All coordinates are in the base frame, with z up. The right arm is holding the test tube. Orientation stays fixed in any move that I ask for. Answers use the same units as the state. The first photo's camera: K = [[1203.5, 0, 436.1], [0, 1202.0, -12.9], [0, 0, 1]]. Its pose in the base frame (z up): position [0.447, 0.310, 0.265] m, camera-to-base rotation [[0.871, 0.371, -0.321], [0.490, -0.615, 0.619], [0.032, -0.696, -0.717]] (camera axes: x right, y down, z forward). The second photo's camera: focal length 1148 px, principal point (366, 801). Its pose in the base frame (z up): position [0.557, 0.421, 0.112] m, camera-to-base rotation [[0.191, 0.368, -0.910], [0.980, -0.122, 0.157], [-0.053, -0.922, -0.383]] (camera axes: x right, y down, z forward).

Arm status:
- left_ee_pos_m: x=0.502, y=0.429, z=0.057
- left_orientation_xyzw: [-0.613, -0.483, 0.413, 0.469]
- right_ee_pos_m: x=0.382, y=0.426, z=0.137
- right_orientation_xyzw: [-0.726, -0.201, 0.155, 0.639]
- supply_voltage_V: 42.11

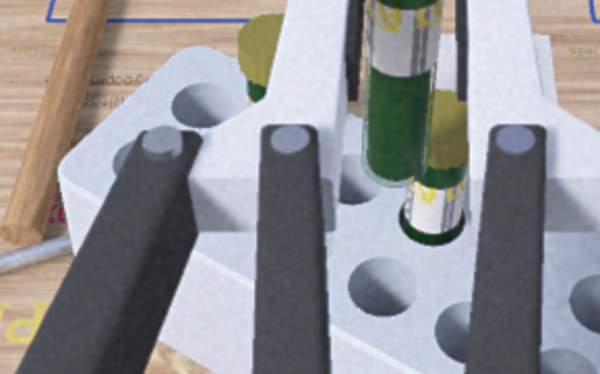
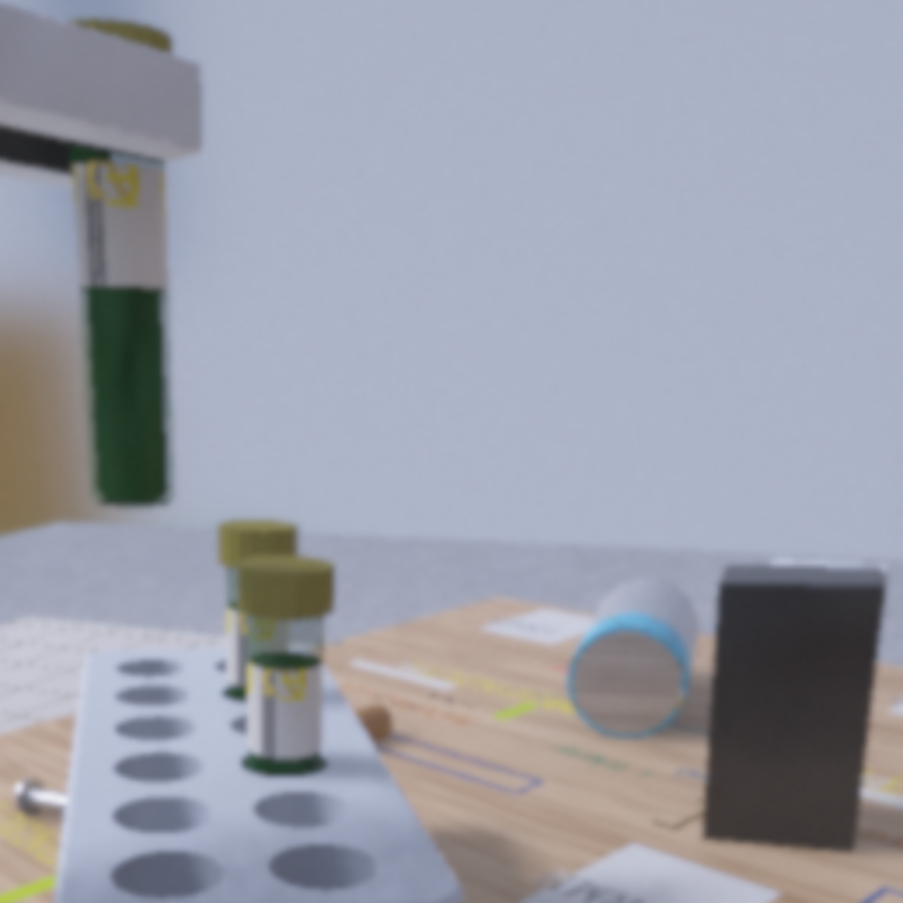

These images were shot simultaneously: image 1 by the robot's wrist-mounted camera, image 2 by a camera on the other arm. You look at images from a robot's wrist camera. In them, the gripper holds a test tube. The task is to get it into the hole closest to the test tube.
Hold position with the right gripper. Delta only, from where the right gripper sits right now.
x=0.000, y=0.000, z=0.000
